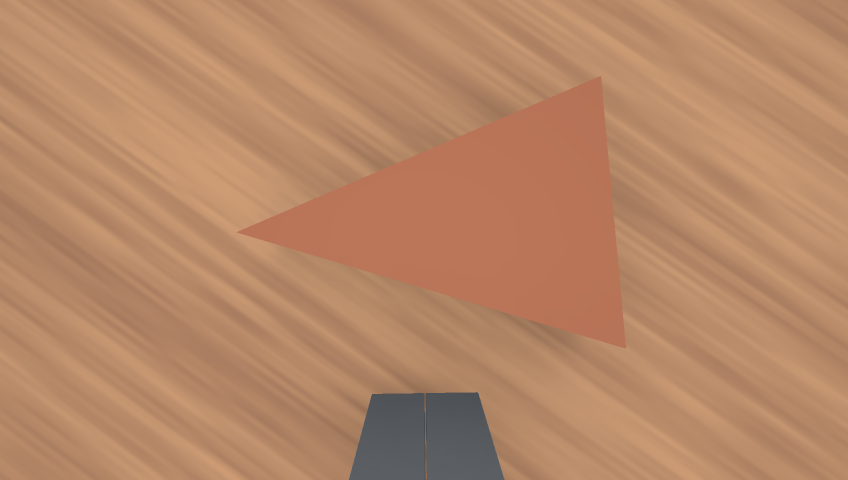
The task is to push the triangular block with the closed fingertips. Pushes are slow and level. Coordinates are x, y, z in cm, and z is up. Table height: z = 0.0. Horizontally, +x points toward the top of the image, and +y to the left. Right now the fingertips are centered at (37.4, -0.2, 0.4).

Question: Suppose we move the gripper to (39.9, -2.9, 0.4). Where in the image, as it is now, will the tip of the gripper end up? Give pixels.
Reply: (566, 292)

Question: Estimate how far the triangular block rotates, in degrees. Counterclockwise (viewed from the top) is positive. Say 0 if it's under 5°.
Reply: 27
